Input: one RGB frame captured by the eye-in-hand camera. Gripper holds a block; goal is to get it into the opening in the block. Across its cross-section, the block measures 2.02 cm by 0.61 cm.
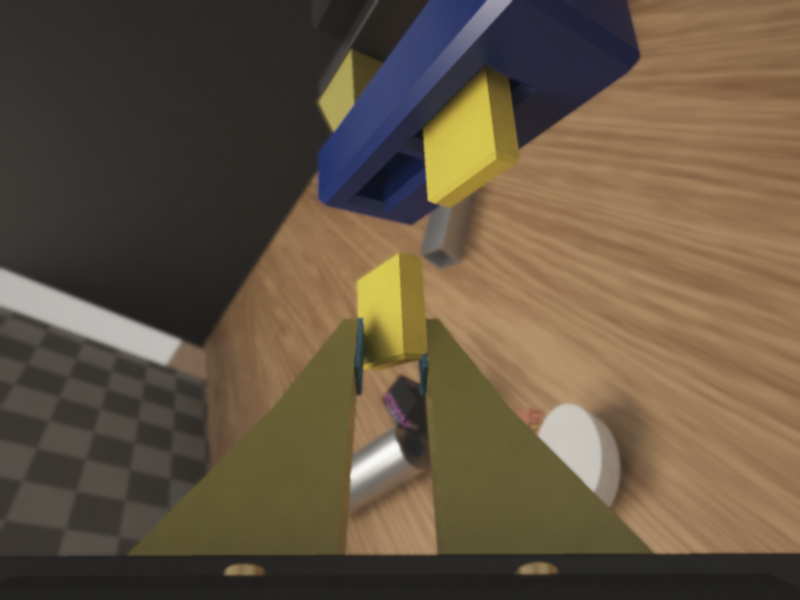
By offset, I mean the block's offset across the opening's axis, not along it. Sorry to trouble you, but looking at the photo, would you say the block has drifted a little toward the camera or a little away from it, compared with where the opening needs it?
toward

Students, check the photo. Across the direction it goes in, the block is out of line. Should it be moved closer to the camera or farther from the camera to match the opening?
Farther

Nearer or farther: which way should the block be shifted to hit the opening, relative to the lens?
Farther

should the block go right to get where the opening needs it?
yes

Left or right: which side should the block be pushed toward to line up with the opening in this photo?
right

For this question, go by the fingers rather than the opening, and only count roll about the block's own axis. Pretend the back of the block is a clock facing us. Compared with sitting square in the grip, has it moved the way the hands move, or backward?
It has moved the way the hands move, 30°.

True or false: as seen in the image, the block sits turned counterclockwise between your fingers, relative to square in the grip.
False
